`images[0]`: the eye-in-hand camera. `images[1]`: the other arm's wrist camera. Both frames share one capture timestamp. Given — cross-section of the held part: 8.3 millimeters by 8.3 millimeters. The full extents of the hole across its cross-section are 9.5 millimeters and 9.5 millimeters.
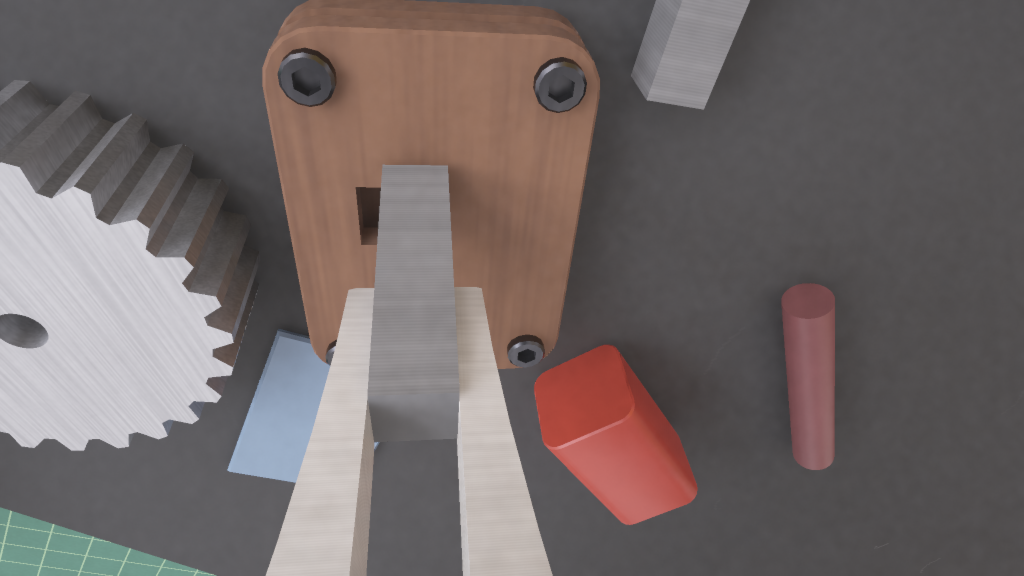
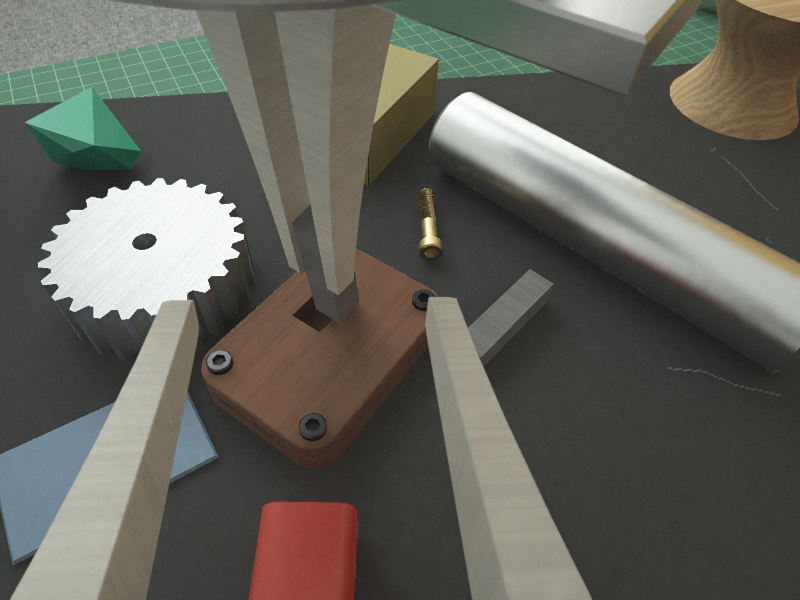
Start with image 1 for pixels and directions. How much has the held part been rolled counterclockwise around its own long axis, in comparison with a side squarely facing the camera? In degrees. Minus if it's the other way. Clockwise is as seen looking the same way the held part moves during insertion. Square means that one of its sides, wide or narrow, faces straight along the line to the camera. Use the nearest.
+2
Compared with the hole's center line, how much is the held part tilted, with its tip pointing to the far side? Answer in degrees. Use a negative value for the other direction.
-7
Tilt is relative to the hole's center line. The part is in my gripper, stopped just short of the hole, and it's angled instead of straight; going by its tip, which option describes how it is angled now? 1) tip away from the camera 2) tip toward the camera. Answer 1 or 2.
2
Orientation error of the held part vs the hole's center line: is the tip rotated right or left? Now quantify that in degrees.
1 deg left
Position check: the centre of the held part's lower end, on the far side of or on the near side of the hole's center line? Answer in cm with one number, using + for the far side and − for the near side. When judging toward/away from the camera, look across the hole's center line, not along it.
-0.49
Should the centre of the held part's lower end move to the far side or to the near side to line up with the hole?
Far side
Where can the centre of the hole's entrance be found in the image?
x=393, y=217
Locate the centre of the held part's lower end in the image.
x=416, y=190
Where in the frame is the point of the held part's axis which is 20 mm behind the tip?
x=415, y=302
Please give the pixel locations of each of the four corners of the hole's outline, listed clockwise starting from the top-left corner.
x=355, y=187, x=427, y=187, x=428, y=244, x=361, y=244
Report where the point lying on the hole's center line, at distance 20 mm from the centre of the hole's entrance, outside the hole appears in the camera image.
x=386, y=315
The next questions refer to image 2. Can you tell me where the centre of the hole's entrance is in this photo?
x=317, y=312
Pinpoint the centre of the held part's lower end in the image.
x=337, y=305
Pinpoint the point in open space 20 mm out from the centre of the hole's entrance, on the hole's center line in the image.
x=311, y=261
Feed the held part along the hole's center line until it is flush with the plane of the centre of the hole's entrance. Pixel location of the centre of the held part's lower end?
x=337, y=306
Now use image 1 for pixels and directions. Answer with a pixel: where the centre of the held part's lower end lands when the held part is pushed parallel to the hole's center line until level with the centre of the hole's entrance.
x=416, y=188
